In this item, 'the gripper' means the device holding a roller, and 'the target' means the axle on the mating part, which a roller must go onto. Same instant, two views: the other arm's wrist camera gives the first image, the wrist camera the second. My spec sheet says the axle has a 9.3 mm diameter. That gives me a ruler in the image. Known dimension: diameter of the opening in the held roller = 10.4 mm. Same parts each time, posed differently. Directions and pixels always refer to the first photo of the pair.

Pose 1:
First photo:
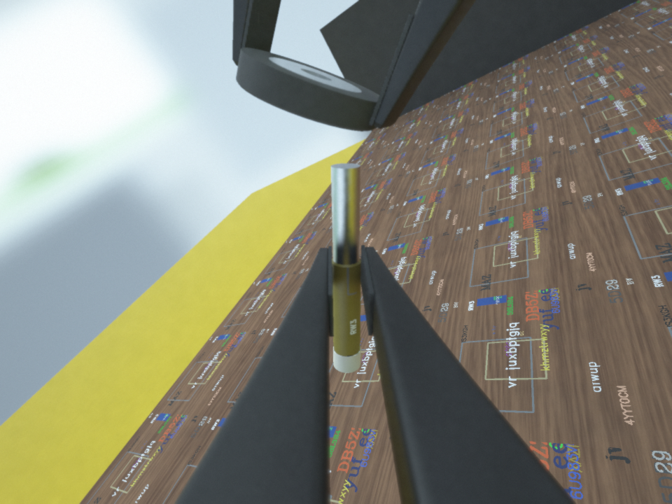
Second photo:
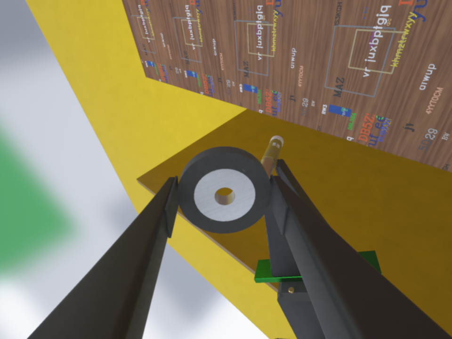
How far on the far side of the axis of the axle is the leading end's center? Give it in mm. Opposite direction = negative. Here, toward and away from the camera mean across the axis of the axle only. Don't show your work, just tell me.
+12
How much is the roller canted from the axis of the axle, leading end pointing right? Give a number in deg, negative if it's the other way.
-19
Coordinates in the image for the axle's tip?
[345, 165]
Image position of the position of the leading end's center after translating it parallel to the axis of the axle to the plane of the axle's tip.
[311, 160]

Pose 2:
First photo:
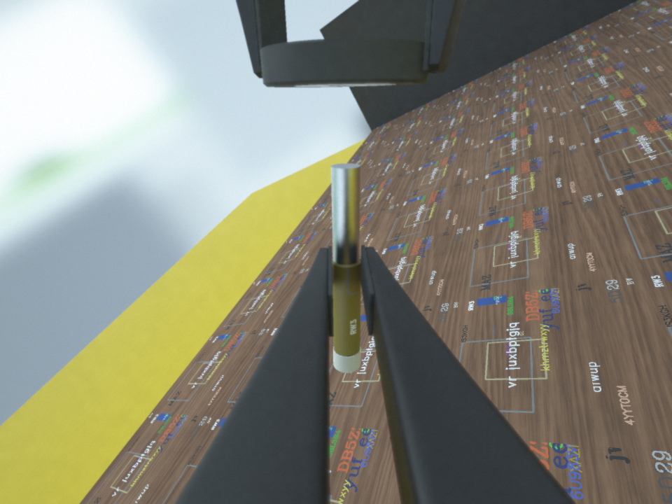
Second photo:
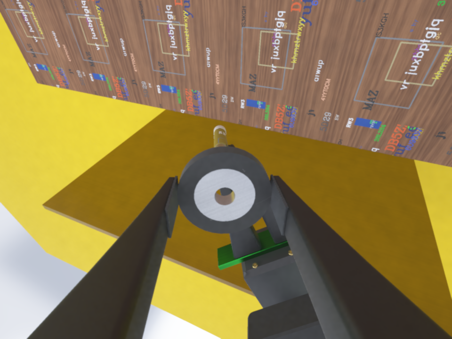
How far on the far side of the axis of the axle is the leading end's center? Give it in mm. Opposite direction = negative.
0
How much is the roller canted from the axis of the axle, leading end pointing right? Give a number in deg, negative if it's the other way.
0
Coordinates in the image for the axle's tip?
[345, 165]
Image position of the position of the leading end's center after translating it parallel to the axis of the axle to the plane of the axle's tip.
[345, 165]

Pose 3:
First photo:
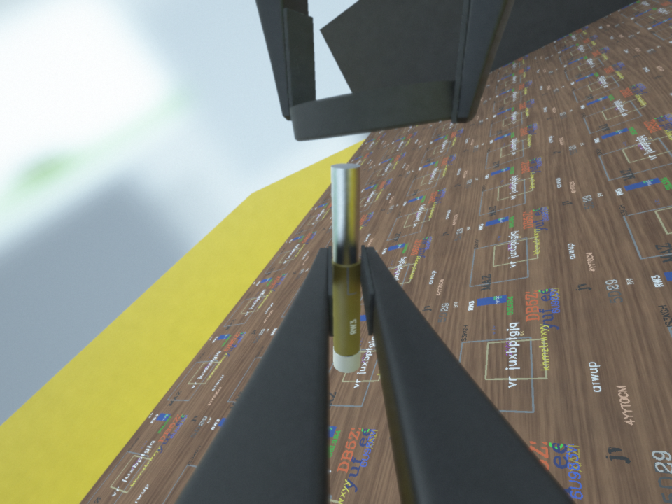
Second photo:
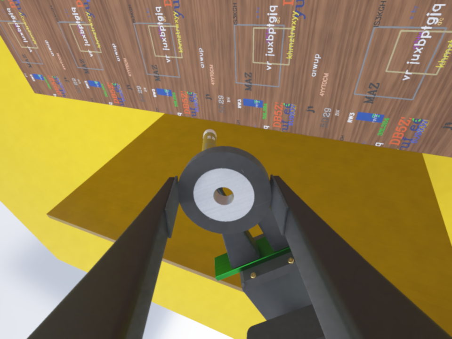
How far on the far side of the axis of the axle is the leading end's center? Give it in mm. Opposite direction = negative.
-4
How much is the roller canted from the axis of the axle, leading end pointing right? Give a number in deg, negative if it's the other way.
+7
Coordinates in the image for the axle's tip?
[345, 165]
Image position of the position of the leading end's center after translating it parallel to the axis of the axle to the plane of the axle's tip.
[373, 167]

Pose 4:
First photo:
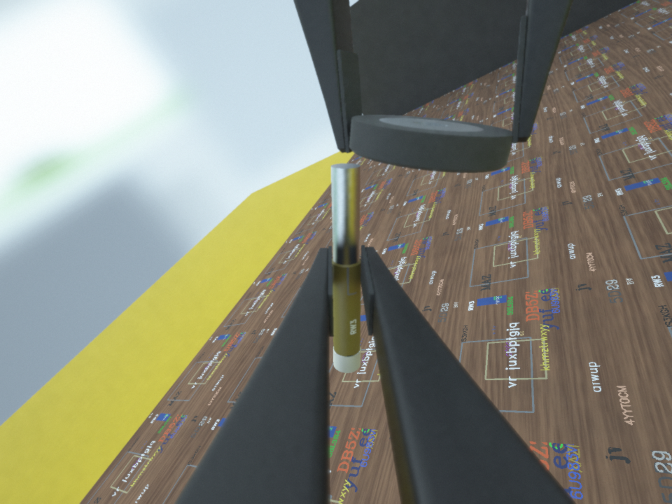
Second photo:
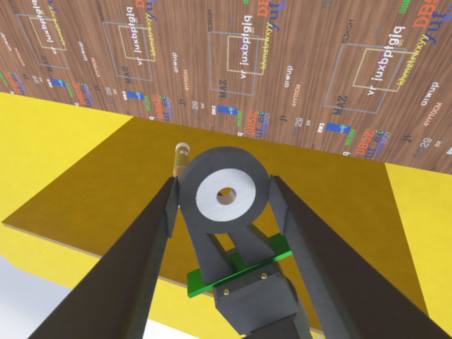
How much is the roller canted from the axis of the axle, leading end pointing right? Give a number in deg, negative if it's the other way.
-5
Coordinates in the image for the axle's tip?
[345, 165]
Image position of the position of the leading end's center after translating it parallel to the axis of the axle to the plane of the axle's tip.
[423, 165]
